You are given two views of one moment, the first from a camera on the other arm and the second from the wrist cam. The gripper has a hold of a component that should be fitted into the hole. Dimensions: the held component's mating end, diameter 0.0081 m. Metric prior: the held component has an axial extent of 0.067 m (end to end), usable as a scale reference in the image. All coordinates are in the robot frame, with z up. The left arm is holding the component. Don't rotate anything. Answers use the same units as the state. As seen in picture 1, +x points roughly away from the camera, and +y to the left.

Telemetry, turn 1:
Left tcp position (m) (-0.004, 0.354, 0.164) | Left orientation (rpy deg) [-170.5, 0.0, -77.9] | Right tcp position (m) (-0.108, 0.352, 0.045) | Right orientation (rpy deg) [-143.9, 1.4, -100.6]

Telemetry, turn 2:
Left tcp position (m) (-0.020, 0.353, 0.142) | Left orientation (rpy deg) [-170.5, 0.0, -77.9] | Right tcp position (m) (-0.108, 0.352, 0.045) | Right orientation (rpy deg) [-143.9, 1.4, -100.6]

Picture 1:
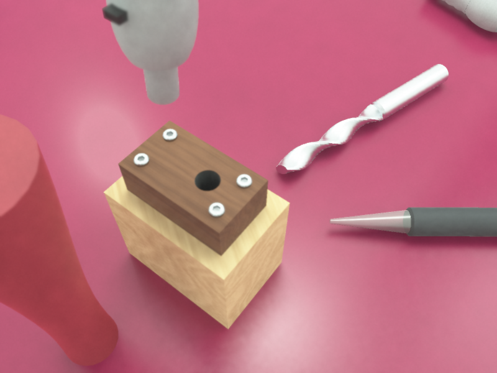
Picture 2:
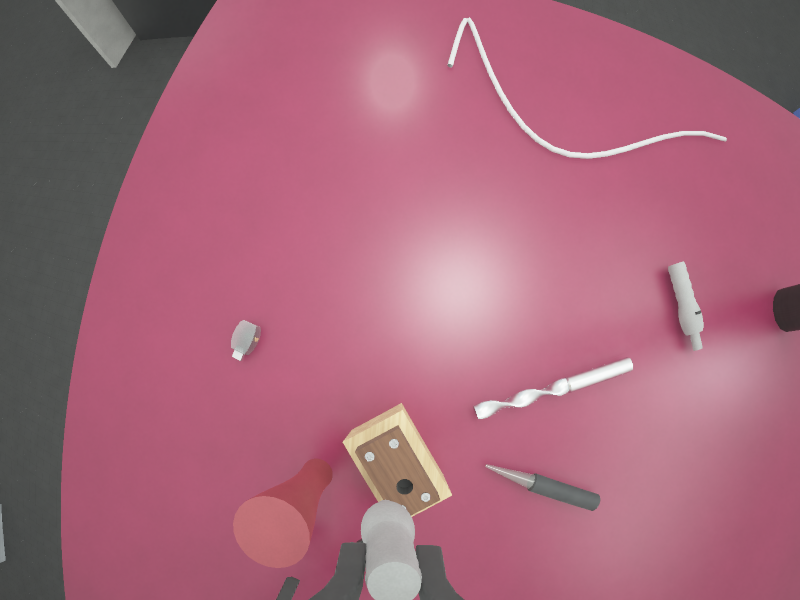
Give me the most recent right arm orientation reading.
[-143.9, 1.4, -100.6]
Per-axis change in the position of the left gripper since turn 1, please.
(-0.016, -0.001, -0.022)
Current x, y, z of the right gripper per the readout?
(-0.108, 0.352, 0.045)
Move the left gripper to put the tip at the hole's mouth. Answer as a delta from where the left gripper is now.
(0.000, -0.009, -0.039)
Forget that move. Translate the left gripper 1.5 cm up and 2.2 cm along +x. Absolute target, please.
(0.002, 0.353, 0.157)
